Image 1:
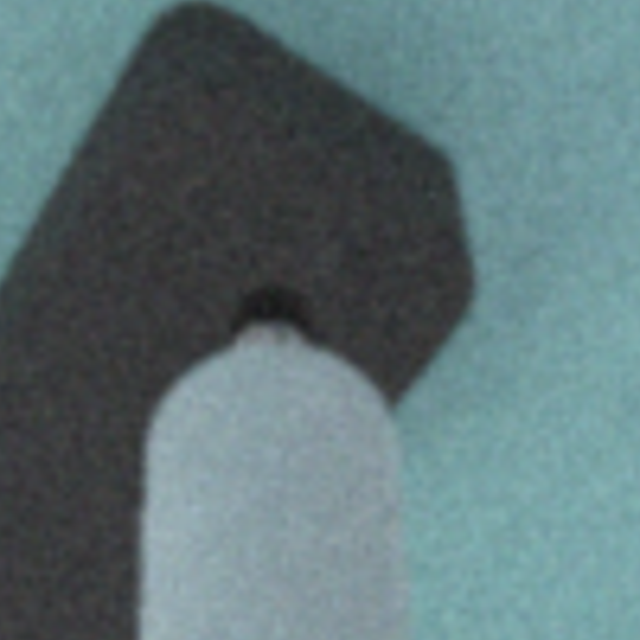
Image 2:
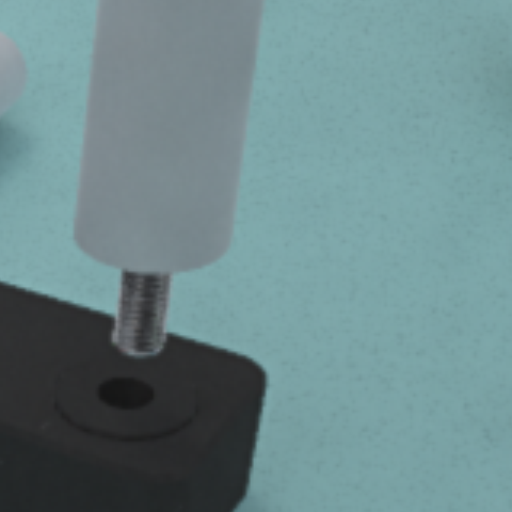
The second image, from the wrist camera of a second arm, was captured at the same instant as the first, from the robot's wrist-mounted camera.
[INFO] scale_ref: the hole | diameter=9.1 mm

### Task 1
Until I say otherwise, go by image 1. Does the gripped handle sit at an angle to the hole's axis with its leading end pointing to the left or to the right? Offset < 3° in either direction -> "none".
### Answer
none
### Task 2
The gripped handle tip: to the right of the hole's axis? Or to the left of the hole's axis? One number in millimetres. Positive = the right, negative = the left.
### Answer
0
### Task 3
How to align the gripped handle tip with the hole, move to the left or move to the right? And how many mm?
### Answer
0 mm
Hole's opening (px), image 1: (273, 327)
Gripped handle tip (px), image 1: (270, 359)
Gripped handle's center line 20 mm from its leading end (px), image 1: (272, 462)
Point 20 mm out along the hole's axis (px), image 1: (276, 424)
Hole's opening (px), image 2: (125, 393)
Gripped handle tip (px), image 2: (138, 344)
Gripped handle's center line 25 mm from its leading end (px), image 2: (155, 202)
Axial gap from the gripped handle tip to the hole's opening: 9 mm
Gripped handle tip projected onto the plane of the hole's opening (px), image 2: (132, 391)
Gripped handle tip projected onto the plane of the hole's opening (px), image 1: (269, 316)
